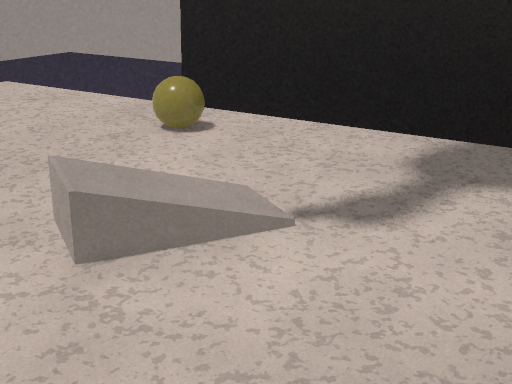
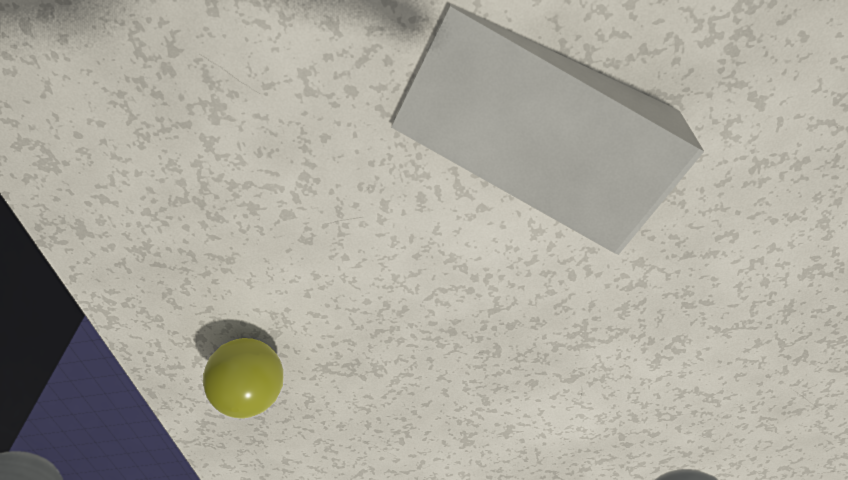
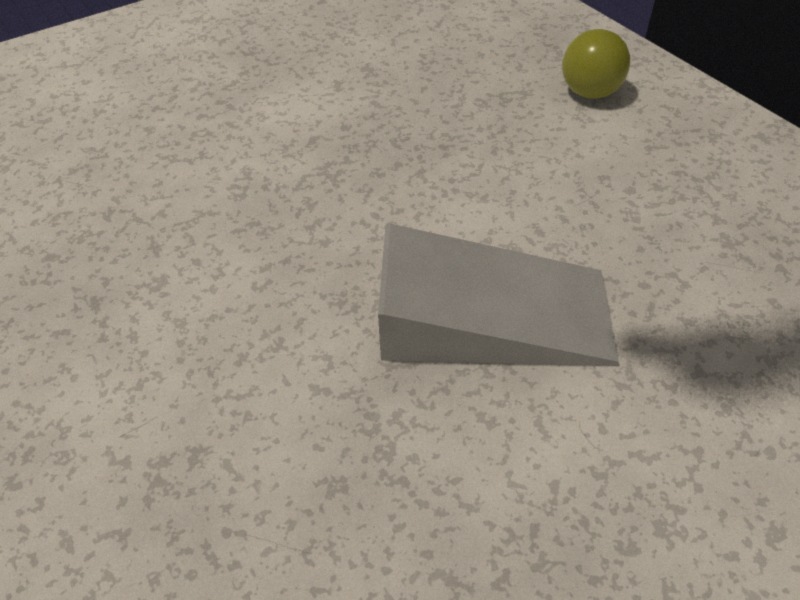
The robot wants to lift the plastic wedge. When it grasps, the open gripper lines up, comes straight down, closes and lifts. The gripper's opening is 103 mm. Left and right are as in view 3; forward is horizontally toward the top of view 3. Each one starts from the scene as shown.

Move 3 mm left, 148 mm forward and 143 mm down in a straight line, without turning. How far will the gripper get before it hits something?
All the way

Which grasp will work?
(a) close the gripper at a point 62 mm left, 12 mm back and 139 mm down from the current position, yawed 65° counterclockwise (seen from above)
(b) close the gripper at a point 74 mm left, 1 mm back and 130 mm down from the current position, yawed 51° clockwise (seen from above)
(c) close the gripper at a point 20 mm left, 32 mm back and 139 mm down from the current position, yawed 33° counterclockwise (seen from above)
(a)

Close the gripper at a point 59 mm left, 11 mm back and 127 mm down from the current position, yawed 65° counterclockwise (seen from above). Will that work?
No.

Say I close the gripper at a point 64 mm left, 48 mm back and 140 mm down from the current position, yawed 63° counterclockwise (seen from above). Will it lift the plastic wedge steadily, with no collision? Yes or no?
No

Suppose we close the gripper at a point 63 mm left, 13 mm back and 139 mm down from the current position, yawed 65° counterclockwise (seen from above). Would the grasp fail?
No

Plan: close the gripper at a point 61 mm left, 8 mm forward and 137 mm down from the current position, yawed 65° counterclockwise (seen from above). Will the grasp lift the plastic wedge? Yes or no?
Yes

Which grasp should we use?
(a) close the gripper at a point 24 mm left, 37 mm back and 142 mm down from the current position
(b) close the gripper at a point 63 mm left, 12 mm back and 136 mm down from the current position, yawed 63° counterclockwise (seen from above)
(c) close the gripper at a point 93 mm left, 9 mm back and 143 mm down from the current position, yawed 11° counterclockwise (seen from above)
(b)

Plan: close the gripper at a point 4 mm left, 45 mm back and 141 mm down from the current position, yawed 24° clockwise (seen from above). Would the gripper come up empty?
Yes
